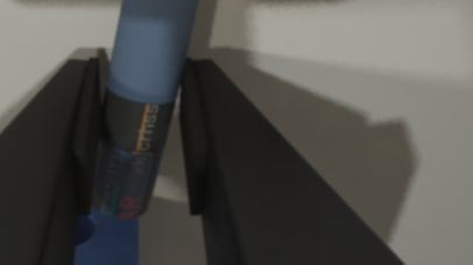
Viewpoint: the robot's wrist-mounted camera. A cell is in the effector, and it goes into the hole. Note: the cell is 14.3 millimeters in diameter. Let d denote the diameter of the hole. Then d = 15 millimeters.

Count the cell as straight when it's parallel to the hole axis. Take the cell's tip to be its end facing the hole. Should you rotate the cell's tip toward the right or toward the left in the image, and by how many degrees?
Toward the right, 6°
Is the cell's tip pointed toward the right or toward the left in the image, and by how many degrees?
Toward the left, 6°
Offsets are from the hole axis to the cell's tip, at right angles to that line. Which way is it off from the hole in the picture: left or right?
Right
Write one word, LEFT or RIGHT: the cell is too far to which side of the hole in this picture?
RIGHT
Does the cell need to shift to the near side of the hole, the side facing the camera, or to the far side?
near
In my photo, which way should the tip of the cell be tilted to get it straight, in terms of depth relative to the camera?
Away from the camera
